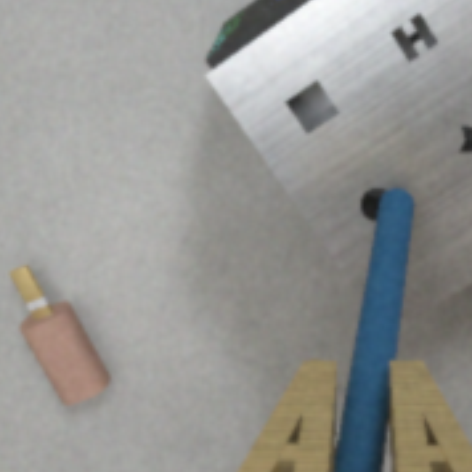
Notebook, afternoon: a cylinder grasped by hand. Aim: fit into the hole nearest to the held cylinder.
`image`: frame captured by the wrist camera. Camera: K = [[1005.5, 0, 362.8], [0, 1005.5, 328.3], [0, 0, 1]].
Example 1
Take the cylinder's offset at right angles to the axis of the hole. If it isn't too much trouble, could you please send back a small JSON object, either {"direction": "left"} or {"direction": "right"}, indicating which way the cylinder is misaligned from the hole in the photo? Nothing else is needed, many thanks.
{"direction": "right"}
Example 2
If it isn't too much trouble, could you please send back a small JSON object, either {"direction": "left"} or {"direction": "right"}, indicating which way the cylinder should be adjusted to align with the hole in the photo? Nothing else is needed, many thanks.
{"direction": "left"}
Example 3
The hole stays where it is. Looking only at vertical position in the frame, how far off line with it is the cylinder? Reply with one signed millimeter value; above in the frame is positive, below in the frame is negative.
+1.5 mm
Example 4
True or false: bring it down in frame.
True
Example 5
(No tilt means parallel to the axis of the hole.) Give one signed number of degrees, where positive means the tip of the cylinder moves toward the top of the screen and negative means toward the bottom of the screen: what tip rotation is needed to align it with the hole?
-14.9
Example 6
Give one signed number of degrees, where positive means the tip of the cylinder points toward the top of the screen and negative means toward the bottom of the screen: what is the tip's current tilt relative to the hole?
14.9
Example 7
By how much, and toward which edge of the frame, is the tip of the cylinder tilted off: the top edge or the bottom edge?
14.9° toward the top edge
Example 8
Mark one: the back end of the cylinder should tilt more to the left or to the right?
right
